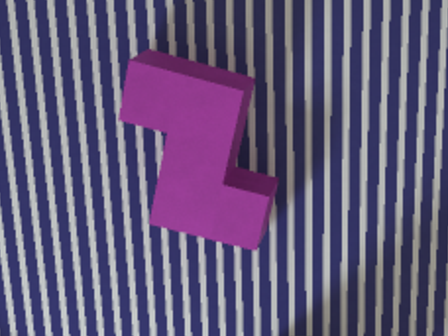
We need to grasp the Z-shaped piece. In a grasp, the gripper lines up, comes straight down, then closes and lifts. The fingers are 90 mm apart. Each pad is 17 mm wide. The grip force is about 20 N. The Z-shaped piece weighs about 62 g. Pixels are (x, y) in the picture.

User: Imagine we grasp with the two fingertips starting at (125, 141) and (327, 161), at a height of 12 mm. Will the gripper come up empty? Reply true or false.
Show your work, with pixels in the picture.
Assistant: Way in: clear.
The fingers overlap it by 10 mm from their tips.
Width at the pads: 28 mm
Once gripped, the pads press on it head-on.
Weight: about 62 g
Center of mass: (202, 150), 1 mm horizontally from the middle of where it's gripped
The pads can hold that.
Answer: false
